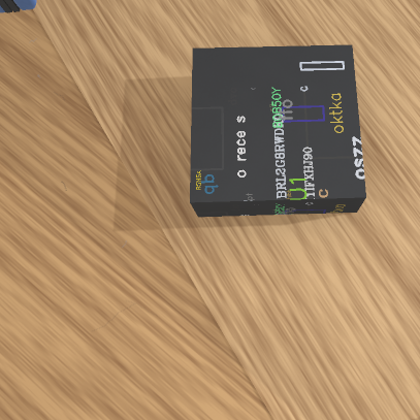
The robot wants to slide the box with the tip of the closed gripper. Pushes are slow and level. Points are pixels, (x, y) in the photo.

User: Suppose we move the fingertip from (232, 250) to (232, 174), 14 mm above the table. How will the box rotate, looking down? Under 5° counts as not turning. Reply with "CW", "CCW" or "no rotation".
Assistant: CW
